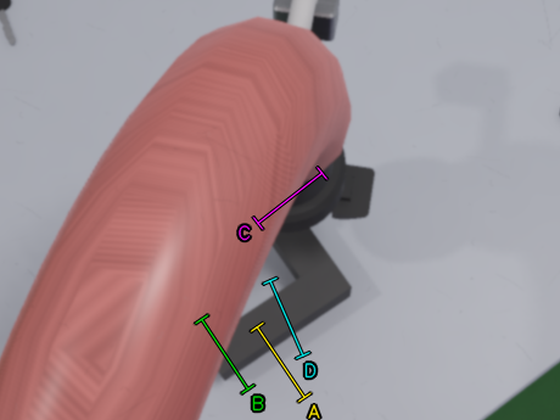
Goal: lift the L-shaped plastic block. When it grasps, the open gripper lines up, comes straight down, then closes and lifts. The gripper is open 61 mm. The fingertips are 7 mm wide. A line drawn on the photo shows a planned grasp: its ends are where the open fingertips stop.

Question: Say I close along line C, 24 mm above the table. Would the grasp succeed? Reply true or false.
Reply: false
